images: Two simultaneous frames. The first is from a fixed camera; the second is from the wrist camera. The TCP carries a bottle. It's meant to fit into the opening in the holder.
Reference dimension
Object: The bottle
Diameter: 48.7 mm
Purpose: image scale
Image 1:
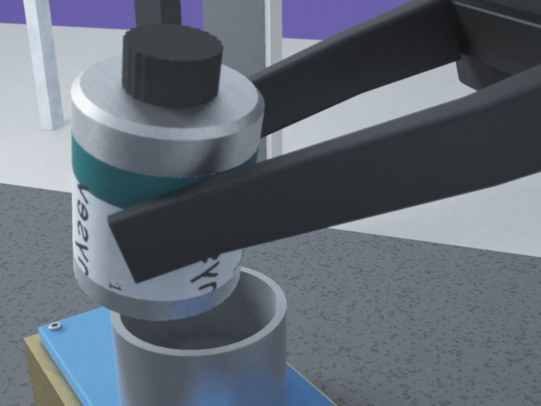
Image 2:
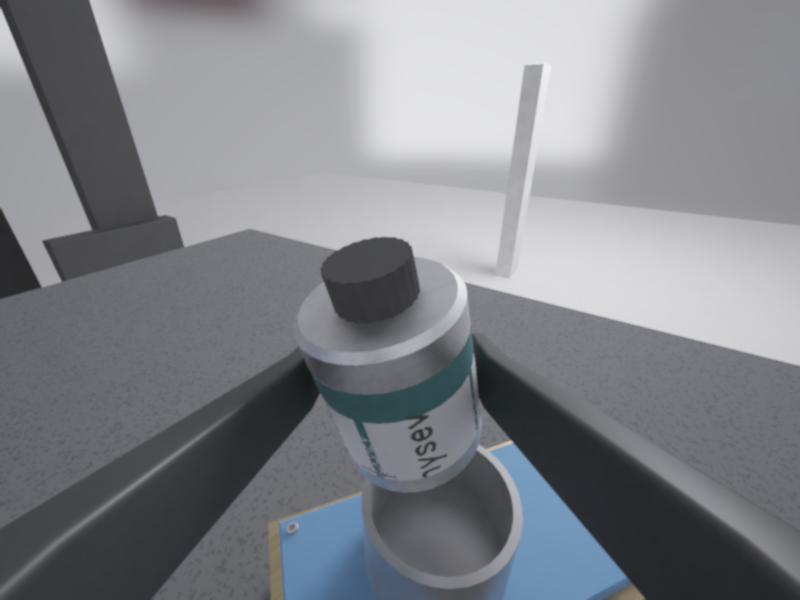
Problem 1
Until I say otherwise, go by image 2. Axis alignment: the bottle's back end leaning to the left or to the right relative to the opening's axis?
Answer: left
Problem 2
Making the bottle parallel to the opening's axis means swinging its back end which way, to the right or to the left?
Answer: right
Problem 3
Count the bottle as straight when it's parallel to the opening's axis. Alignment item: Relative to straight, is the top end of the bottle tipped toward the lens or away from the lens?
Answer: The top end is tipped 7° toward the lens.
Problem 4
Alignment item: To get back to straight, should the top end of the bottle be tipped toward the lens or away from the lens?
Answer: The top end should be tipped 7° away from the lens.
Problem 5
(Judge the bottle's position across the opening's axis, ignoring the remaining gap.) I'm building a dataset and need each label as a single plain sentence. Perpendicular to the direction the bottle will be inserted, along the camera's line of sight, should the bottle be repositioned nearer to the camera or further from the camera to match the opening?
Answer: It should be repositioned nearer to the camera.
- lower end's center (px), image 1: [158, 268]
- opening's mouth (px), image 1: [199, 304]
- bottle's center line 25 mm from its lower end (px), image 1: [162, 198]
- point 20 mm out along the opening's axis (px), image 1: [196, 248]
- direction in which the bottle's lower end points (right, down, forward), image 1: [-0.14, 0.83, 0.54]
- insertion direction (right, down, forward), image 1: [0.01, 0.92, 0.39]
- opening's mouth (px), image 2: [440, 494]
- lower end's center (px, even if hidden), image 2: [414, 427]
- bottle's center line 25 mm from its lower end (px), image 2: [400, 380]
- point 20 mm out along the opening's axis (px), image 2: [443, 457]
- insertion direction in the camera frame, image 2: [0.00, 0.89, 0.46]
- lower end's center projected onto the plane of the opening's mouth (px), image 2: [413, 463]
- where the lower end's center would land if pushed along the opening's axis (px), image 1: [162, 325]
